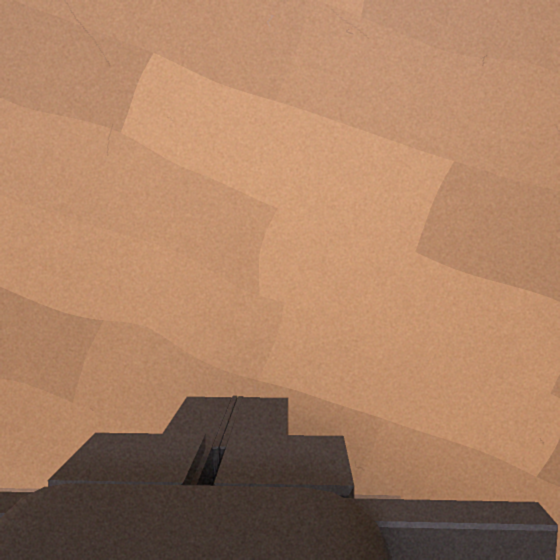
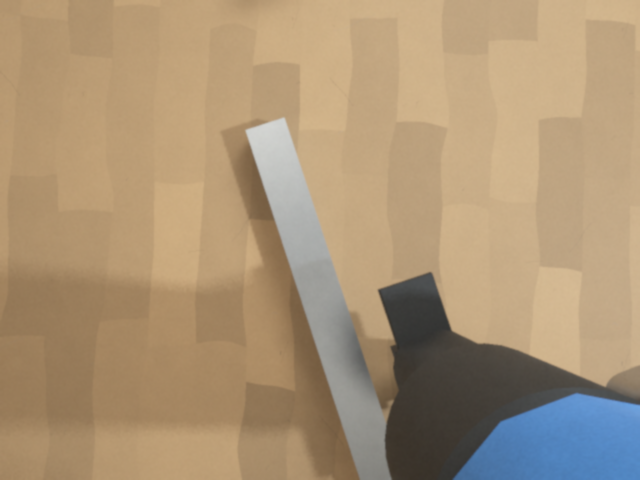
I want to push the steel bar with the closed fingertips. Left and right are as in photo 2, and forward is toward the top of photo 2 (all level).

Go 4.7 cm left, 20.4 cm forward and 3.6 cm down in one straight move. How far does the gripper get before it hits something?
About 6.3 cm
